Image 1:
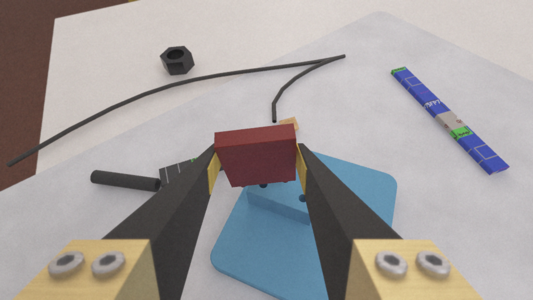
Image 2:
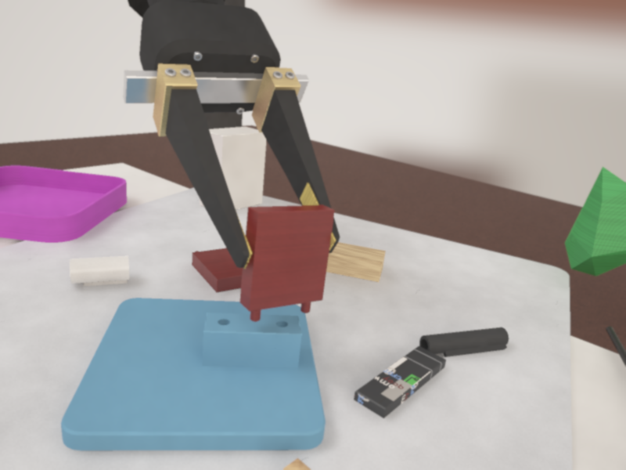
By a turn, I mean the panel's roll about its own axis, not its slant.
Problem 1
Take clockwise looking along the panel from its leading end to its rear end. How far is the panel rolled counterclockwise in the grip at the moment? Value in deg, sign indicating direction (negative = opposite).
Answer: -4
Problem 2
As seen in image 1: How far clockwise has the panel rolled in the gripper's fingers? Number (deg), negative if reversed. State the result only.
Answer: -4
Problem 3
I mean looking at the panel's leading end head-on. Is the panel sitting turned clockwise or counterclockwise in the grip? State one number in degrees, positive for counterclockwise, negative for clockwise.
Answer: -4
